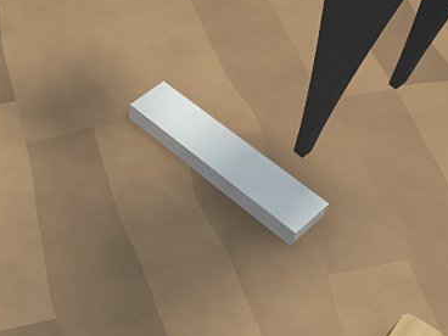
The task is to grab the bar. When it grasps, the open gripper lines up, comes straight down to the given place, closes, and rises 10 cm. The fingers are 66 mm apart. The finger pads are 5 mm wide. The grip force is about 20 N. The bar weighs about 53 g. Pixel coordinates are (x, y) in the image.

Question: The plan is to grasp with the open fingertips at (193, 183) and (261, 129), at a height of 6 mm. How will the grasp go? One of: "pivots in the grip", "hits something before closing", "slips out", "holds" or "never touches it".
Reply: holds
